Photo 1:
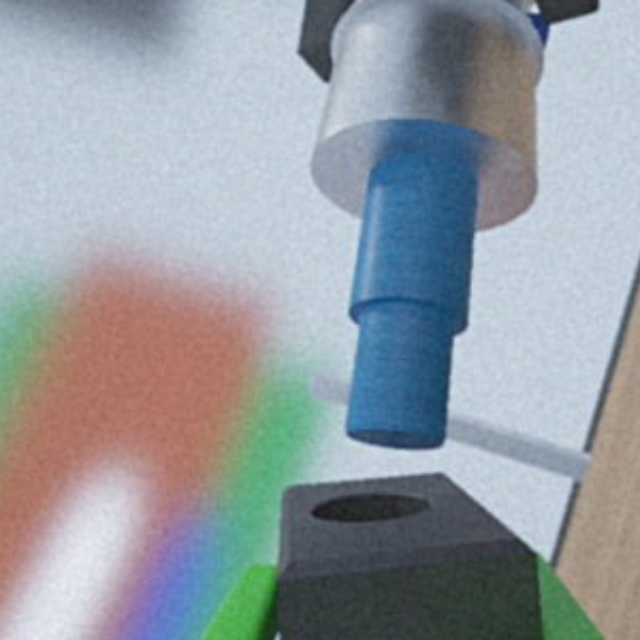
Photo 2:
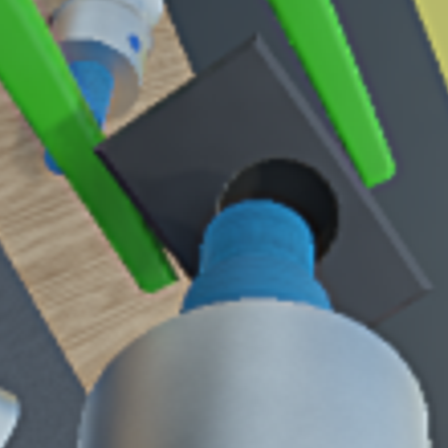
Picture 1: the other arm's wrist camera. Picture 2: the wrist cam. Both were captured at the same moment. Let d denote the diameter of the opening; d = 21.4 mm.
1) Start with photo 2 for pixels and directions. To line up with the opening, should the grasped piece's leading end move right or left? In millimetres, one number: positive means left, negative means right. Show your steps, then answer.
Tip at (257, 245), opening at (278, 217)
Gap along the axis ≈ 10.8 mm
Pushed straight in, it lands at (258, 236)
Its miss has a component of 19.9 px left
Scale that way ≈ 5.61 px/mm
Offset = 19.9 / 5.61 = 3.5 mm
Answer: -3.5

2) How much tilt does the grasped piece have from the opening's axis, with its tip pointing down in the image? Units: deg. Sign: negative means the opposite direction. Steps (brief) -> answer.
Tip at (257, 245)
50 mm back along its center line: (253, 423)
If it were straight, that would be at (254, 301)
The difference has a component of 128.6 px down in the image
At about 7.03 px/mm, that's 128.6 / 7.03 = 18.3 mm
Its back end leans asin(18.3 / 50) = 21° that way, so its tip points up in the image
Answer: -21

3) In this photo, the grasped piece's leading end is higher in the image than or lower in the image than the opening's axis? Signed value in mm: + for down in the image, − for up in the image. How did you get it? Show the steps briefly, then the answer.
Tip at (257, 245), opening at (278, 217)
Gap along the axis ≈ 10.8 mm
Pushed straight in, it lands at (258, 236)
Its miss has a component of 19.4 px down in the image
Scale that way ≈ 5.44 px/mm
Offset = 19.4 / 5.44 = 3.6 mm
Answer: 3.6
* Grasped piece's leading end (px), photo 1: (394, 440)
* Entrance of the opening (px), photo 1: (371, 505)
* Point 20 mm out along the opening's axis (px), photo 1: (365, 391)
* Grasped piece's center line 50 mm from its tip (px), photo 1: (421, 202)
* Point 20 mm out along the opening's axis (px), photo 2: (279, 233)
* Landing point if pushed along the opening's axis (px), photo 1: (397, 502)

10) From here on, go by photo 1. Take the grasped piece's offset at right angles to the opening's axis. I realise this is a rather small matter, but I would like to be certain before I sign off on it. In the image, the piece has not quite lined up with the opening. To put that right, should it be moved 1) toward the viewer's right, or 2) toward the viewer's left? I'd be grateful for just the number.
2

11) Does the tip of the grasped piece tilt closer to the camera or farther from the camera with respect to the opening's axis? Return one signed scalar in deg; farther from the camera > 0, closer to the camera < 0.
-19

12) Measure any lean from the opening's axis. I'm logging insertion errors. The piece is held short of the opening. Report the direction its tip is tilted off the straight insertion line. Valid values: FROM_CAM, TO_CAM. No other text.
TO_CAM
